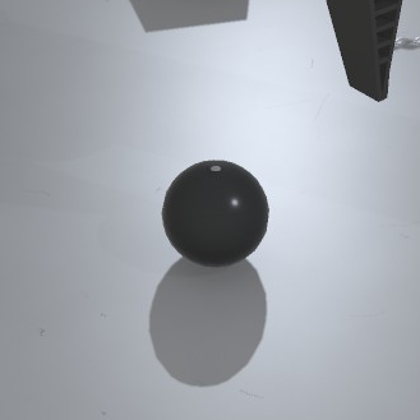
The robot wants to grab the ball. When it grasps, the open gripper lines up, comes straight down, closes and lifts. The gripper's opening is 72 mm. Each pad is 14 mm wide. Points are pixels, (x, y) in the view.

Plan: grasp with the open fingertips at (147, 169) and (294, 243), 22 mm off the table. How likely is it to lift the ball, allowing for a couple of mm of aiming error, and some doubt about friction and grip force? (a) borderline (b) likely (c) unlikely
b
